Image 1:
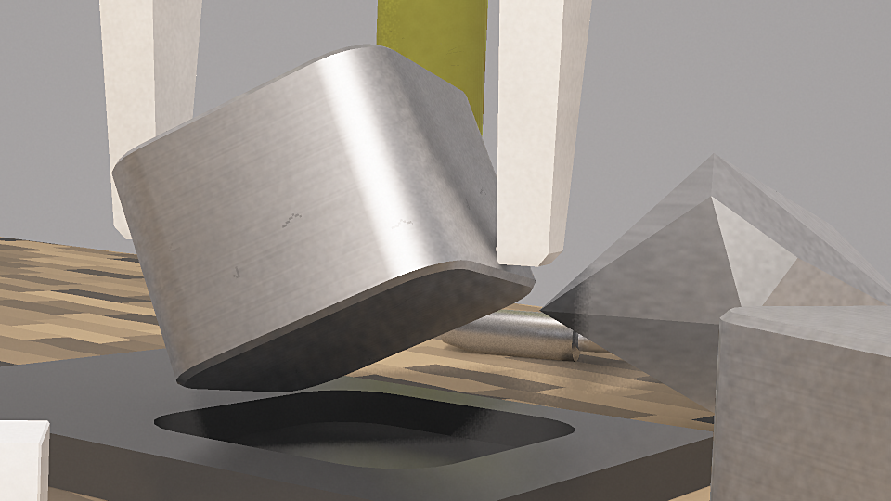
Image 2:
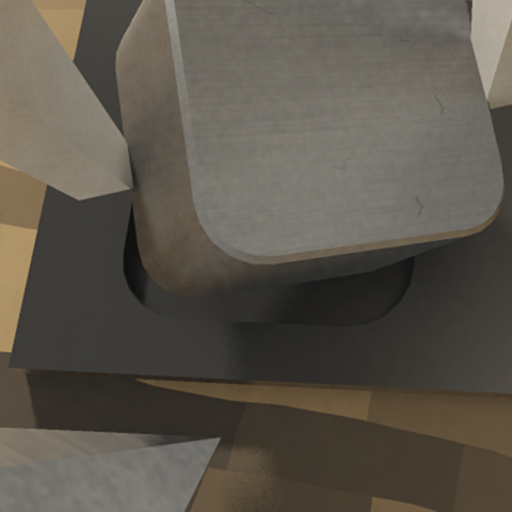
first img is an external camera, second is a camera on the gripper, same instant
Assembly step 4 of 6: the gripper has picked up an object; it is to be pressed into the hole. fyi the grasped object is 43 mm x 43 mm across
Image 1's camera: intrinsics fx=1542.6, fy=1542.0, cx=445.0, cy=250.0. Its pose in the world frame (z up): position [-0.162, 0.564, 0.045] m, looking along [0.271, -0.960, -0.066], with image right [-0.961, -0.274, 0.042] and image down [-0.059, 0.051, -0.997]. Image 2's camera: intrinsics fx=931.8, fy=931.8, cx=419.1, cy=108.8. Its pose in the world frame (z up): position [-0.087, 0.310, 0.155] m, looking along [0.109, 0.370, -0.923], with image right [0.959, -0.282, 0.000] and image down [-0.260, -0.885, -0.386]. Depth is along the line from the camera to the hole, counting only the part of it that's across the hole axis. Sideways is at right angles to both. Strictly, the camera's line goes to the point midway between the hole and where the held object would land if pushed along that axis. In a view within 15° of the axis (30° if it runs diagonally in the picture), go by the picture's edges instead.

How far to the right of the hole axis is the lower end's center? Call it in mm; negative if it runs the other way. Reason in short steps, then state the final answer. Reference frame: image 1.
Lower end at [366, 336], hole at [368, 424]
Gap along the axis ≈ 12.3 mm
Pushed straight in, it lands at [362, 425]
Its miss has a component of 5.5 px to the left
Scale that way ≈ 7.27 px/mm
Offset = 5.5 / 7.27 = 0.8 mm
Final answer: -0.8
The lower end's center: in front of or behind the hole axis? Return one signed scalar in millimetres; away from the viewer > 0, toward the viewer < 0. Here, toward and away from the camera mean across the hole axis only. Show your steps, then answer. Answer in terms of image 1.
Image 1: lower end at [366, 336], hole at [368, 424]
Image 2: lower end at [266, 147], hole at [277, 180]
Let g be the gap along the axis, d the offset away from image 1's camera, and s the offset to the right in image 1
s ≈ -0.8 mm
In image 1 it looks 12.0 mm out along the axis: 0.98 g + 0.18 d = 12.0
In image 2 it looks 5.3 mm out along the axis: 0.35 g - 0.93 d - 0.15 s = 5.3
Solving: g = 12.4 mm, d = -0.9 mm
Final answer: -0.9
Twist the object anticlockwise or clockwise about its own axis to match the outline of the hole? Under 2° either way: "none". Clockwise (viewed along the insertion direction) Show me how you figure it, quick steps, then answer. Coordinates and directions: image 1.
Across its lower end, its midline runs from [239, 390] to [500, 278]
Matched to the hole, that would run from [262, 389] to [480, 277]
So it's rolled about 16° anticlockwise
Final answer: clockwise
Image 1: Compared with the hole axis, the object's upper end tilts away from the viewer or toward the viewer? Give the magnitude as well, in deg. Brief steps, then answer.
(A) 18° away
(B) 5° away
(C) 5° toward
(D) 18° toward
If it were straight, the object would be seen about 83° from end-on
It's seen about 101° from end-on
Its upper end leans 101 - 83 = 18° away from the viewer, so its lower end points toward the viewer
Final answer: A
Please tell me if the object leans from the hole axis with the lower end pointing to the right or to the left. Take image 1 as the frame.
right
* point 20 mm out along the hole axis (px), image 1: [373, 280]
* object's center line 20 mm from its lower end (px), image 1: [320, 203]
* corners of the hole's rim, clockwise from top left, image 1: [121, 421], [342, 385], [602, 426], [403, 476]
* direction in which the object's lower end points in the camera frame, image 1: [0.33, 0.92, -0.23]
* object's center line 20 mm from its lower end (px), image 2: [314, 108]
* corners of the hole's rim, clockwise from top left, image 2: [159, 47], [424, 59], [410, 330], [112, 315]
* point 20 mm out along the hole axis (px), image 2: [258, 137]
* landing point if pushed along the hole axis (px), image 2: [277, 172]
